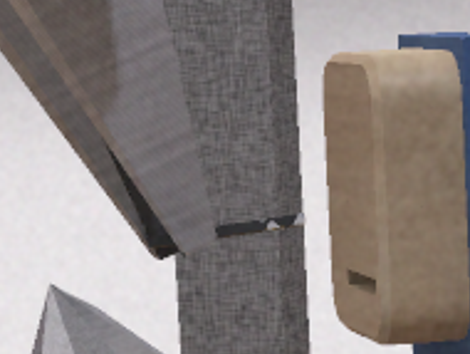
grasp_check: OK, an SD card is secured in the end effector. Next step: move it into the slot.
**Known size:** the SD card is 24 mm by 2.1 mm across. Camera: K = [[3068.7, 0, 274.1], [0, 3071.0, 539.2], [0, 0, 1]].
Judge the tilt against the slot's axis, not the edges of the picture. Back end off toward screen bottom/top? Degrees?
Toward screen bottom, 5°

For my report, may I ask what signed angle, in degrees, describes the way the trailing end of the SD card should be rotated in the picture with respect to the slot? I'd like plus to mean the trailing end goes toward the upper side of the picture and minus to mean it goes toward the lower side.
+5°

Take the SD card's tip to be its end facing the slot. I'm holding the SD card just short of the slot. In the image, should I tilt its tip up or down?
Down

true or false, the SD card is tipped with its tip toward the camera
true

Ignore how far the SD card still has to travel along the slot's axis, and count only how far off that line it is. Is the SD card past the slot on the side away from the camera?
Yes

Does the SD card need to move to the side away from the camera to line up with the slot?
No

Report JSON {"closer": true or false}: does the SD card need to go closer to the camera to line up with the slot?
{"closer": true}

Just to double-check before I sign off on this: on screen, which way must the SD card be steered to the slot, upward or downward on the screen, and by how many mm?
Downward, 13.6 mm
